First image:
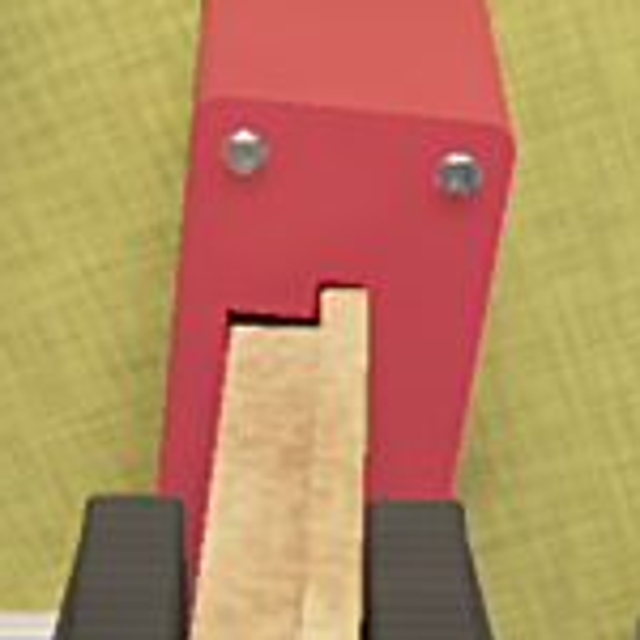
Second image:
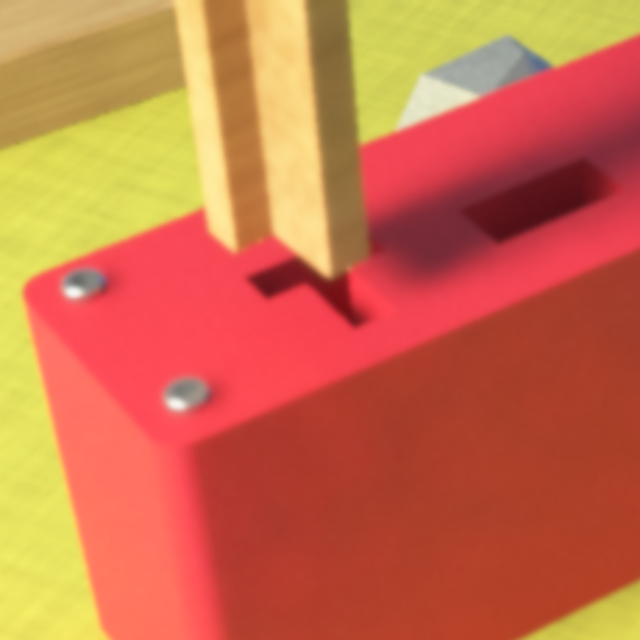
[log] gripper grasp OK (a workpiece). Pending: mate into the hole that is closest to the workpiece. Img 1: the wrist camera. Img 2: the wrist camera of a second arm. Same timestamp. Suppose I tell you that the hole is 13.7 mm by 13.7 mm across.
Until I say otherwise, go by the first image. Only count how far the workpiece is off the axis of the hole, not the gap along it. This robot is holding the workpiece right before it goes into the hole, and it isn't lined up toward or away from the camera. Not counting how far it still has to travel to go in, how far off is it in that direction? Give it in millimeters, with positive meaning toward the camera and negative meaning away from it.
+2 mm
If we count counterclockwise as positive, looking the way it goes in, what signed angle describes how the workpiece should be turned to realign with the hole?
-6°
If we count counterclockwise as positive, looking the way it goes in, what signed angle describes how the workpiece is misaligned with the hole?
6°
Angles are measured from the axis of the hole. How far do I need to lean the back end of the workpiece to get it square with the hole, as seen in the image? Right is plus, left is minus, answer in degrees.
2°
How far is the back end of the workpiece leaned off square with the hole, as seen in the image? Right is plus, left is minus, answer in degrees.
-2°
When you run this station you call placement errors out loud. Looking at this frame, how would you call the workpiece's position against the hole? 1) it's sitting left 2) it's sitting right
2
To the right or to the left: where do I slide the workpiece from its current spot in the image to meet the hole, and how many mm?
To the left, 1 mm
